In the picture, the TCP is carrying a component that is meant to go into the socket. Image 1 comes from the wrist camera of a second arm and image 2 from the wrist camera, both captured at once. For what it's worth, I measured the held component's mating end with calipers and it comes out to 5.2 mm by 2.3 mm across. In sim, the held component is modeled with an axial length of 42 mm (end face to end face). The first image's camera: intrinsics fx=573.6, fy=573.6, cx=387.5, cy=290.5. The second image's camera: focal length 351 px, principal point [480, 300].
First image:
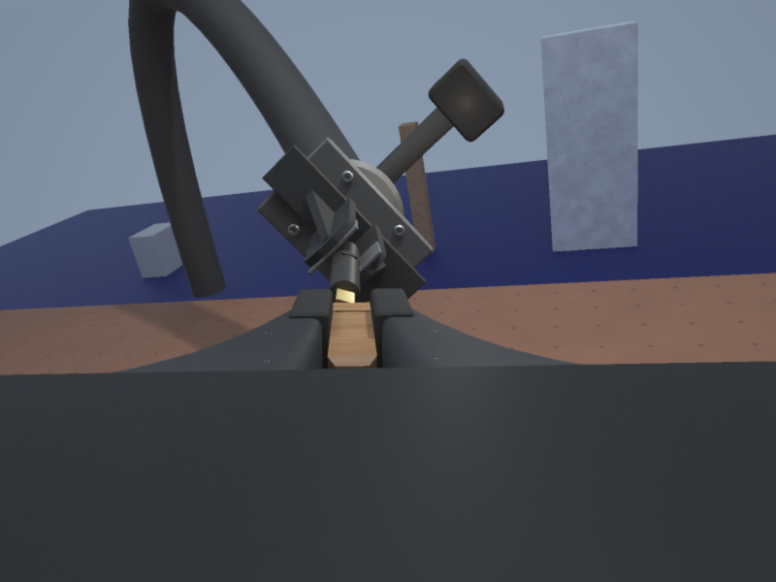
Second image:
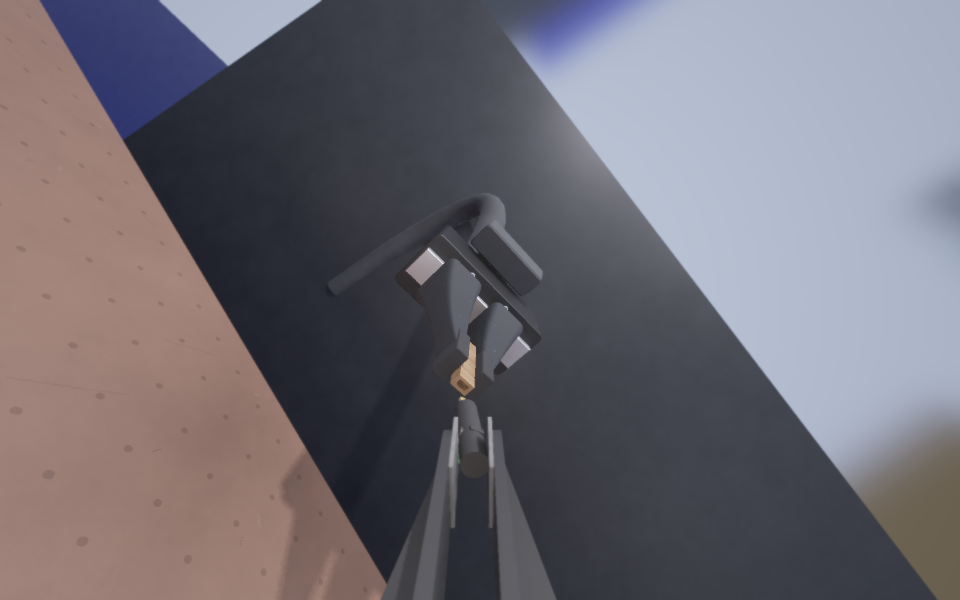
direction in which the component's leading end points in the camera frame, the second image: [-0.12, -0.18, 0.98]
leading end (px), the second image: [464, 401]
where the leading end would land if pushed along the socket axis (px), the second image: [465, 388]
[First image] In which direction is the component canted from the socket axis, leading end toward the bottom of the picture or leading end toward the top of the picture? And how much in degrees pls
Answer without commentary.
down, 10.4 degrees
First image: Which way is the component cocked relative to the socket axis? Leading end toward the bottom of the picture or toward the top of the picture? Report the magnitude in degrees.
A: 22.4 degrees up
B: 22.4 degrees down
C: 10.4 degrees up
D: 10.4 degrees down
D
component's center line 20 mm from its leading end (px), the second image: [468, 426]
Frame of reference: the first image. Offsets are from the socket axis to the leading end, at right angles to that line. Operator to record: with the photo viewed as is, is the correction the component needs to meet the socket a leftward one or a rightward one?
Rightward
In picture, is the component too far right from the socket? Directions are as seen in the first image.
No
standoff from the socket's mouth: 9.7 mm
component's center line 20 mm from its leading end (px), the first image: [345, 277]
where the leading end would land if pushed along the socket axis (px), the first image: [343, 313]
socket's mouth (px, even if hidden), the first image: [351, 314]
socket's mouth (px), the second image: [462, 385]
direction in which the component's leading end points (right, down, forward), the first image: [0.06, 0.39, -0.92]
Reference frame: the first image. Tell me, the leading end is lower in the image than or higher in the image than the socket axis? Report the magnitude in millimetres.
higher, 0.1 mm
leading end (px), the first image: [344, 304]
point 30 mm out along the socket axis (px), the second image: [457, 429]
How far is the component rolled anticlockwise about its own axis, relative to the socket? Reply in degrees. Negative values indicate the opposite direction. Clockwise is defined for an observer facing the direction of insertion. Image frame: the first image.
17.9
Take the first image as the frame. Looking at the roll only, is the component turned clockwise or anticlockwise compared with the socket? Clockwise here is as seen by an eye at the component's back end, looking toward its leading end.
anticlockwise
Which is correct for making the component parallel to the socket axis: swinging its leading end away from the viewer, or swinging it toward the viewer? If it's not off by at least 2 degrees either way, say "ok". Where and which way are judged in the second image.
toward
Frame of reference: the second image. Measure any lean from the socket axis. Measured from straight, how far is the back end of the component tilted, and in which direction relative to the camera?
8.1°, toward the camera
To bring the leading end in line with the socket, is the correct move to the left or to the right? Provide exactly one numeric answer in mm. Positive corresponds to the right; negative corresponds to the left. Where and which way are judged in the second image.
-1.6
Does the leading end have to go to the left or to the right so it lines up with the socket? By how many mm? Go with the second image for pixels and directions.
left, 1.6 mm
